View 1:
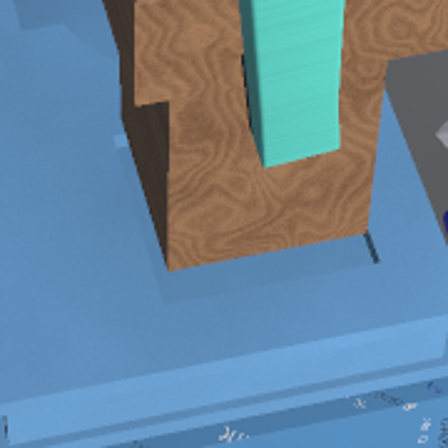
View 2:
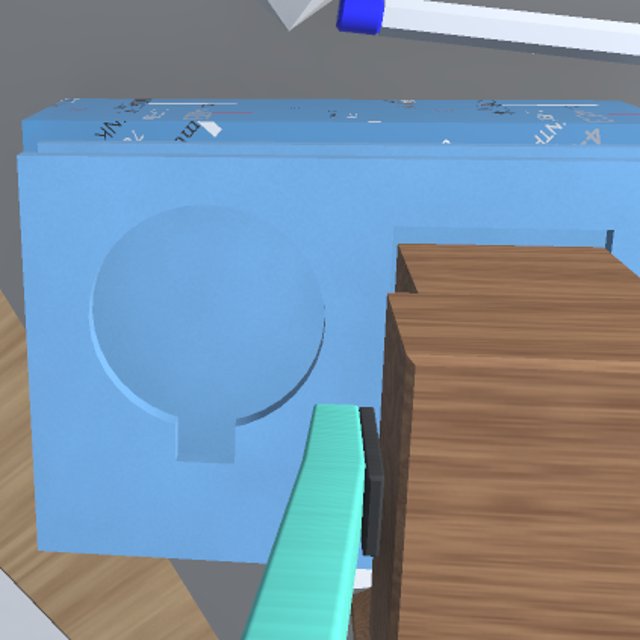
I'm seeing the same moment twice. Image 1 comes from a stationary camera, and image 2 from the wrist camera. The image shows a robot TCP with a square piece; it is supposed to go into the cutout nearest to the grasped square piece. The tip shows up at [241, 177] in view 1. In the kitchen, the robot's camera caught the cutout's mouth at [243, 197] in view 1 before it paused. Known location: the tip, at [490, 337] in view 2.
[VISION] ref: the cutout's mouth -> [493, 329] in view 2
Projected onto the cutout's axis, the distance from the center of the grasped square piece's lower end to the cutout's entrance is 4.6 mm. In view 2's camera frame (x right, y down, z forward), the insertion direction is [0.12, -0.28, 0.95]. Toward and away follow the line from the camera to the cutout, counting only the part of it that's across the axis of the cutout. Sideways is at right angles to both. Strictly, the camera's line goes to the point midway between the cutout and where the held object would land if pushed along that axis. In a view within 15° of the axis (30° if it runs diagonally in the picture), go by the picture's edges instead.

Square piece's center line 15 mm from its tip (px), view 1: [243, 129]
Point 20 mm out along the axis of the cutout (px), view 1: [247, 134]
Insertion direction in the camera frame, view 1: [-0.01, 0.61, 0.80]
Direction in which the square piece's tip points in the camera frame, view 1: [-0.01, 0.61, 0.80]
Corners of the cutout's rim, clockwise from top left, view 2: [393, 226], [614, 230], [590, 428], [383, 420]
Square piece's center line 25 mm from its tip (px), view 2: [516, 383]
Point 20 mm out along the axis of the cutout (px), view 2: [514, 363]
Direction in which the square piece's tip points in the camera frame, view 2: [0.12, -0.28, 0.95]
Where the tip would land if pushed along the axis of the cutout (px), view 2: [486, 329]
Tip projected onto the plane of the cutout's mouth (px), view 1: [240, 192]
